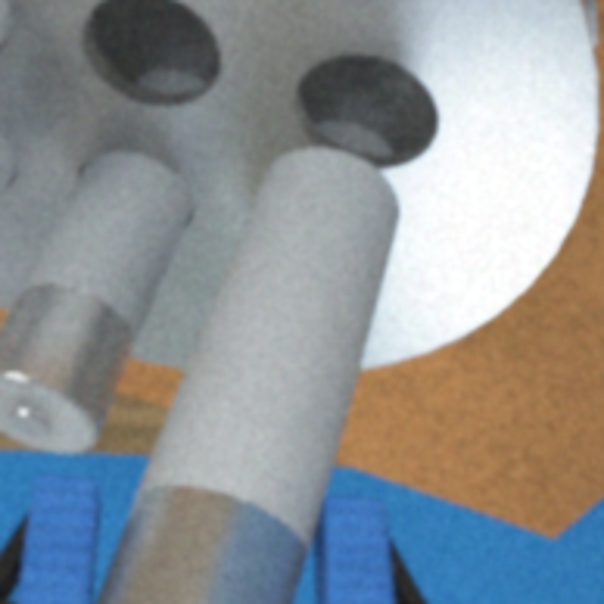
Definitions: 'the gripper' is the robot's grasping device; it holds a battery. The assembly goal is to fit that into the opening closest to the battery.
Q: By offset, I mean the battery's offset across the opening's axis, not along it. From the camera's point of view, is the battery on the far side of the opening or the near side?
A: The far side
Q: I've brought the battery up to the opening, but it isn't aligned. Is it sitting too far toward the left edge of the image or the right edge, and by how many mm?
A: The left edge, 1.0 mm
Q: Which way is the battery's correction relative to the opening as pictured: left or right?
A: Right
